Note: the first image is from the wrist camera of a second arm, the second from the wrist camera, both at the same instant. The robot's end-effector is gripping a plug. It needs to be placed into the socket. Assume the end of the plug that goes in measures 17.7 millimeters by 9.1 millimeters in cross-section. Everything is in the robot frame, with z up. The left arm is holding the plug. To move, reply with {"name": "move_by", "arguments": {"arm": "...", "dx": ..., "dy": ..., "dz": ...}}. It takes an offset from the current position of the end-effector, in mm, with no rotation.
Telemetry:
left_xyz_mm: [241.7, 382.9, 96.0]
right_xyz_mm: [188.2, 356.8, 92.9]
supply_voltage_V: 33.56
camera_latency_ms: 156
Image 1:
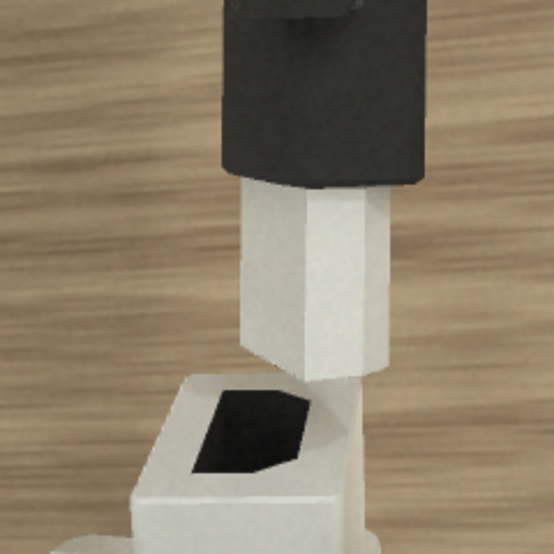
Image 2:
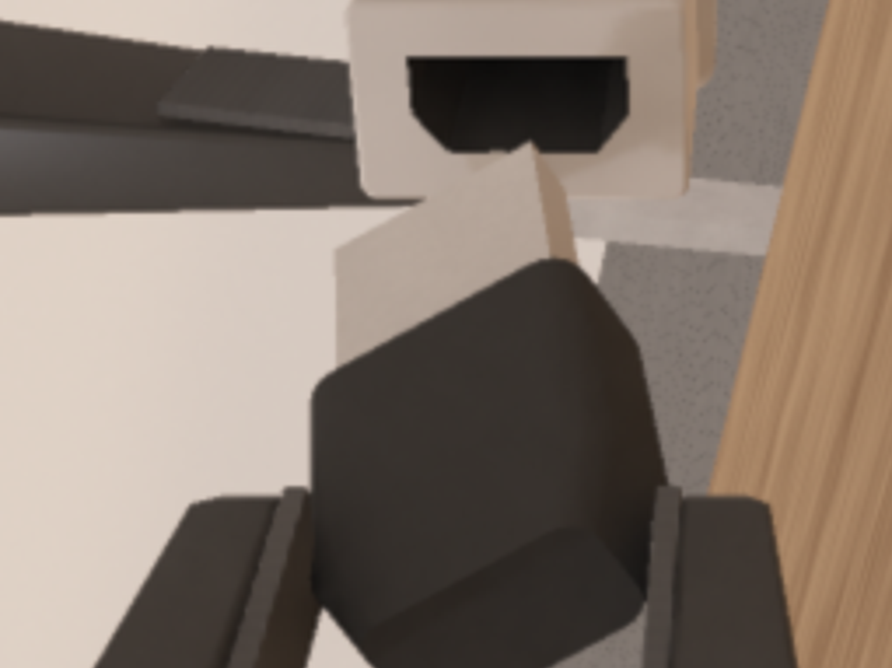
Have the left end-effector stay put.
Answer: {"name": "move_by", "arguments": {"arm": "left", "dx": 0.0, "dy": 0.0, "dz": 0.0}}
